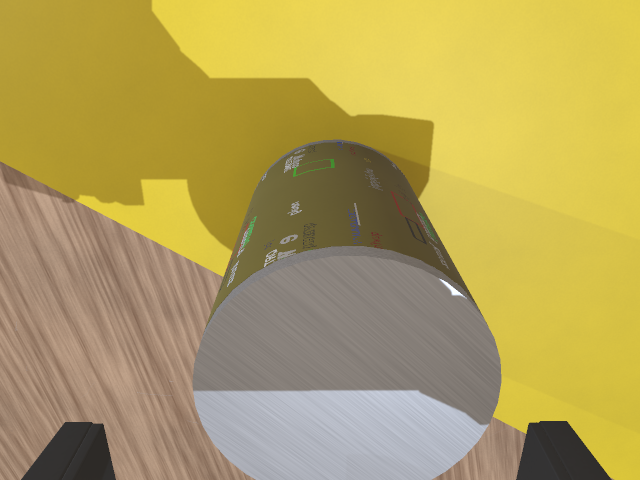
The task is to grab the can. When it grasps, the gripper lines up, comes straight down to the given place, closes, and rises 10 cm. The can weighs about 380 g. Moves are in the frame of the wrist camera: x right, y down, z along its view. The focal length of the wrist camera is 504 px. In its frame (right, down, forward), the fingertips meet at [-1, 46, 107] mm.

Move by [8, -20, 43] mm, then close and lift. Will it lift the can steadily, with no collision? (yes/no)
yes

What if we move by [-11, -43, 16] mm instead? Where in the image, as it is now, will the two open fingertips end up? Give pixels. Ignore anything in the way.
[94, 252] and [451, 252]

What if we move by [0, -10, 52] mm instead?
[179, 355] and [455, 355]

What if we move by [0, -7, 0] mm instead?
[112, 425] and [520, 424]

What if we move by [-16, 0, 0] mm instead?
[36, 457] and [444, 456]
